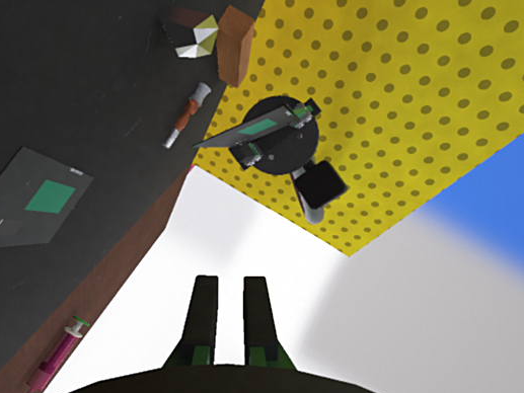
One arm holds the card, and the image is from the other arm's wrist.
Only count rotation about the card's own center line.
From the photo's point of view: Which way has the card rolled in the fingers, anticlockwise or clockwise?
Clockwise

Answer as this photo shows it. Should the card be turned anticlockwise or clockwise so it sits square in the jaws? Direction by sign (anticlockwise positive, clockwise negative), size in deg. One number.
16
